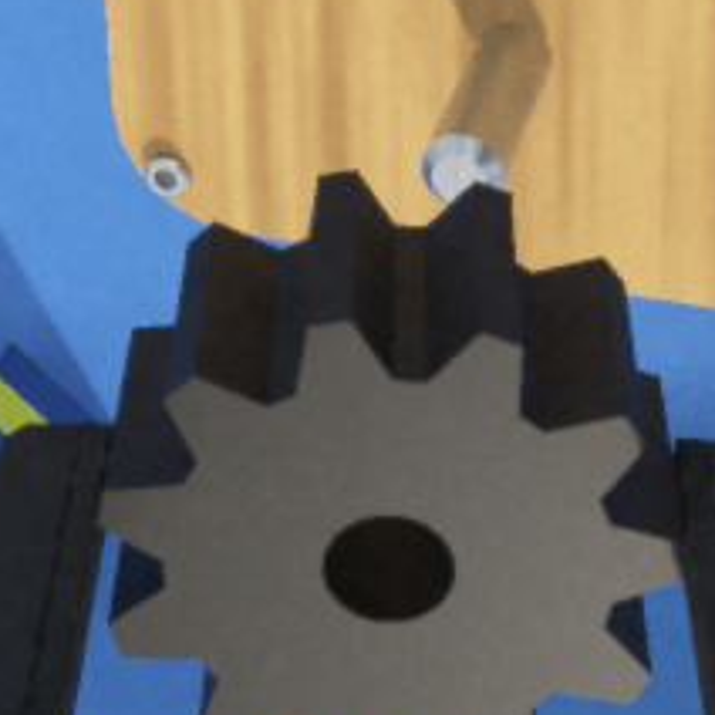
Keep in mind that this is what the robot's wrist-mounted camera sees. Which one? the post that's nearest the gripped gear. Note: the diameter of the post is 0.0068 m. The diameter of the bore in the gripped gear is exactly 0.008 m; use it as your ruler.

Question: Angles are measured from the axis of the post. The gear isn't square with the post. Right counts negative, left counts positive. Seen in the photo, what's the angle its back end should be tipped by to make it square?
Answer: 14°
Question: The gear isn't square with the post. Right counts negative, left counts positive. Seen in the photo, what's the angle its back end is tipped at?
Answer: -14°
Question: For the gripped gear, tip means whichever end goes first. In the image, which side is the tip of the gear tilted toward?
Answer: Left
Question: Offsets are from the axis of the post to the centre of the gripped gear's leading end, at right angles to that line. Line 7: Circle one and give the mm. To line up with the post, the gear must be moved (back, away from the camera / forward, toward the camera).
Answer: Back, away from the camera, 3.5 mm
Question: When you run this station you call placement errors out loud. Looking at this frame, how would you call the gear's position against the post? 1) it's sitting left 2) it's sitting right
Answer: 2
